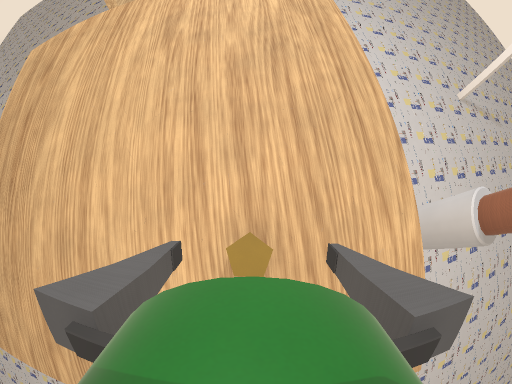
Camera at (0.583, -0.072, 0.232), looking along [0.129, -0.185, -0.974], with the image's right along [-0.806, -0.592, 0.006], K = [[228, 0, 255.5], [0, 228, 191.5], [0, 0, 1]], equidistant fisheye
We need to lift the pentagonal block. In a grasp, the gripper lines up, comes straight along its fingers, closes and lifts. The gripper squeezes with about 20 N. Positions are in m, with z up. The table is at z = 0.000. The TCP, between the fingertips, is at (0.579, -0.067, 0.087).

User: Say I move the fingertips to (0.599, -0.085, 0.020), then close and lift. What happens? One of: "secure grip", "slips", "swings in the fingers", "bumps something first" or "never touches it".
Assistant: slips

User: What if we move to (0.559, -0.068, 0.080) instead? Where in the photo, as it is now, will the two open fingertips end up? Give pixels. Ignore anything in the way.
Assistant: (208, 267) and (346, 266)

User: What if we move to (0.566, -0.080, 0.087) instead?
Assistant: (209, 247) and (352, 246)

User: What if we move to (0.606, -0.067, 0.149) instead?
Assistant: (97, 212) and (322, 219)

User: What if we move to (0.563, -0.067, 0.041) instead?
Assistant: (213, 261) and (325, 261)

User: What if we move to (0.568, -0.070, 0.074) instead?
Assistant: (202, 256) and (335, 256)

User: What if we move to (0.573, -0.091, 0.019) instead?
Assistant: (224, 232) and (323, 233)

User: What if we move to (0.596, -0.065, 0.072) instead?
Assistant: (170, 238) and (300, 241)

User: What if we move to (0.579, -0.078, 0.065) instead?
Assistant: (200, 238) and (325, 239)
